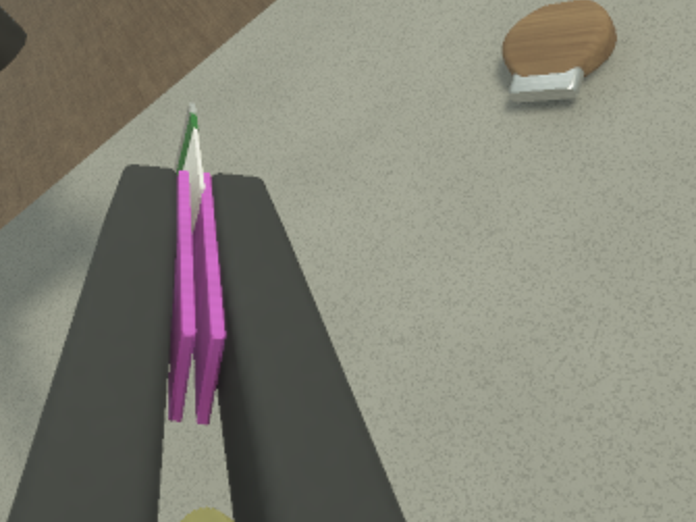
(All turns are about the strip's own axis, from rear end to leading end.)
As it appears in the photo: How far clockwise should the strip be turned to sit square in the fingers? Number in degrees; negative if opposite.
-5
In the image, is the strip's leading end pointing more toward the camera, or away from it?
away
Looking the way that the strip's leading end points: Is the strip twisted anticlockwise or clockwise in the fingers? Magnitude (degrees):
5° clockwise
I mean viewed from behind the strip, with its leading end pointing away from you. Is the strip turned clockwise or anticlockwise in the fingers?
clockwise
